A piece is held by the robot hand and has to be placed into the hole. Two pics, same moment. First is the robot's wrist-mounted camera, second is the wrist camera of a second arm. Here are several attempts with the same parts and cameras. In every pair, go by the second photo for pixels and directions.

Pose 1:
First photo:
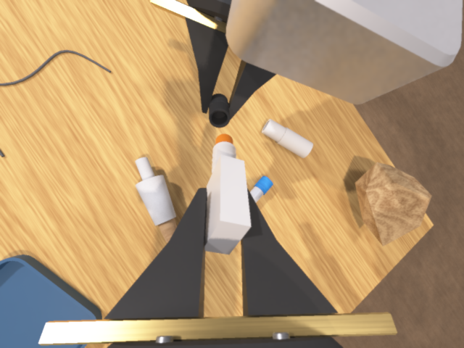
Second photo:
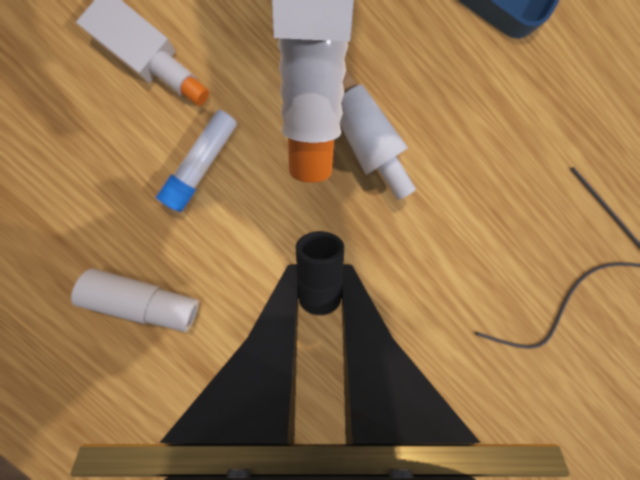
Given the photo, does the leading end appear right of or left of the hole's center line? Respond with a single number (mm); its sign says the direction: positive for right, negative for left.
-2.3
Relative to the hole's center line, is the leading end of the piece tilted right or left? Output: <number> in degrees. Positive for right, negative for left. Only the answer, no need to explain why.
-2
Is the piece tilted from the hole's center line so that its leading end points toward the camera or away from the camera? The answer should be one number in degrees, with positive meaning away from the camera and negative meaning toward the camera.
-1
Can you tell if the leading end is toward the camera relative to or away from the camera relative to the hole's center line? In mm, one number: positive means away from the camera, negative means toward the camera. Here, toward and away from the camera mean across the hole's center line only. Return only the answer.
+0.6
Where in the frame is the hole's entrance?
[319, 245]

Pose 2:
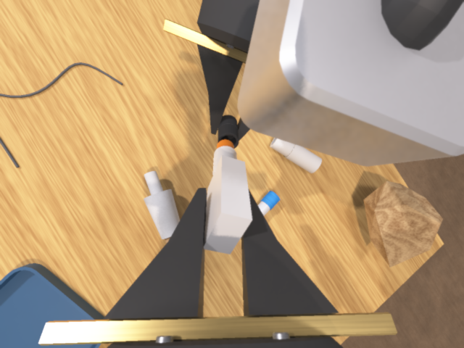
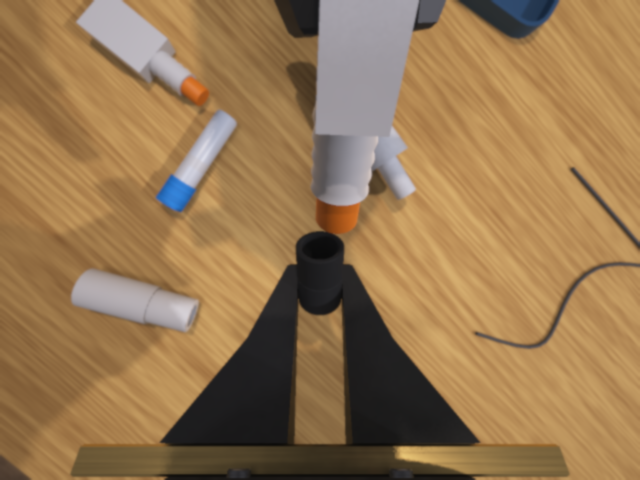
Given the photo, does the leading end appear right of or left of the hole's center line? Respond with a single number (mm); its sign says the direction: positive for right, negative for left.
+4.2
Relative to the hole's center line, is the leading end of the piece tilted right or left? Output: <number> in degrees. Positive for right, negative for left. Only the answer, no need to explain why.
-3
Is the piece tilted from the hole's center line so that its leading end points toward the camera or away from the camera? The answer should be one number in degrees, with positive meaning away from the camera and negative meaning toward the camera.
+6
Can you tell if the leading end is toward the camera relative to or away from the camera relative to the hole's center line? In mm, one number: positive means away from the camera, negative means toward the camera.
-4.5
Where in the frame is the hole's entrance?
[319, 245]

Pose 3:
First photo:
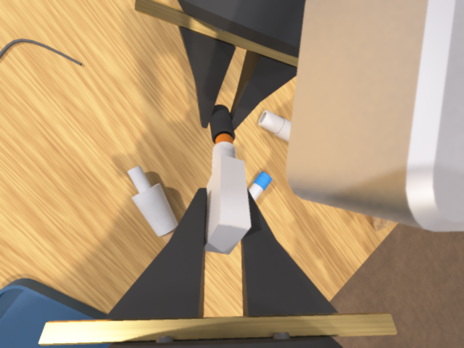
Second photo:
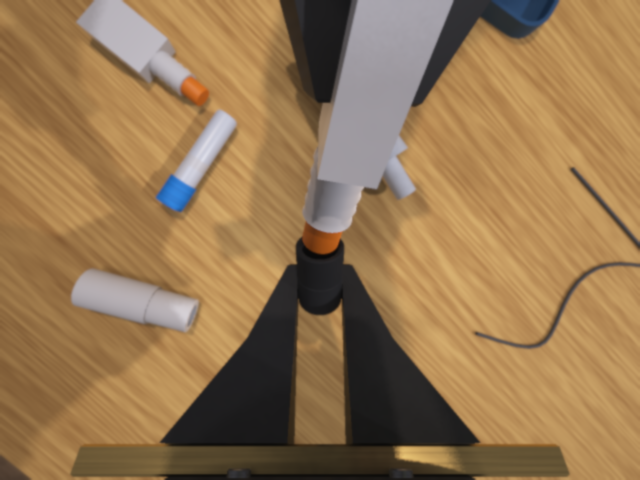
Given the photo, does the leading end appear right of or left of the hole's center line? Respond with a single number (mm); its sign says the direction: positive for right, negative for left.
0.0
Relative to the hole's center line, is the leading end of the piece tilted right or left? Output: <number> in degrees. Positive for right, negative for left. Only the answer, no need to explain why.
-11
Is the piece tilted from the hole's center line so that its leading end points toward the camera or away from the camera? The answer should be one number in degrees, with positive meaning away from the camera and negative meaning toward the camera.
+7
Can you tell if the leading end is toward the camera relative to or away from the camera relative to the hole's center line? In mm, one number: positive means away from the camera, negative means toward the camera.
0.0
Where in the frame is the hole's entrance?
[319, 245]

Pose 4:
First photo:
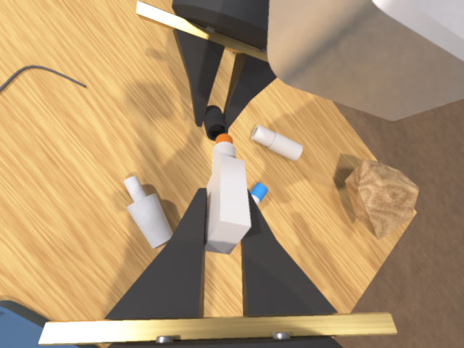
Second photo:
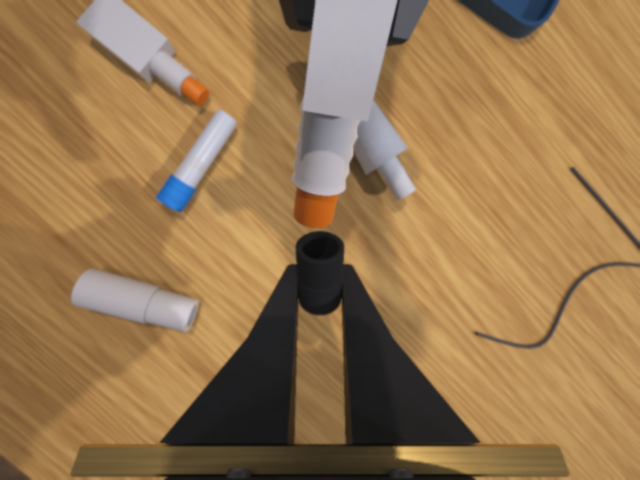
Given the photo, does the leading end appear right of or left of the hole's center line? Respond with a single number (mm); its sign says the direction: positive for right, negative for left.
-1.9
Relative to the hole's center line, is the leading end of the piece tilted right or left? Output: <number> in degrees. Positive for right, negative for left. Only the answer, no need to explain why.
-9
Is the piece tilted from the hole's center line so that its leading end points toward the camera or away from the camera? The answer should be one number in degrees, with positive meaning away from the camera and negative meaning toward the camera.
-4
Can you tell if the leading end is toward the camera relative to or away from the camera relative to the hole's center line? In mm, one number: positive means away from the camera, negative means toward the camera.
-1.7
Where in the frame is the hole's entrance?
[319, 245]
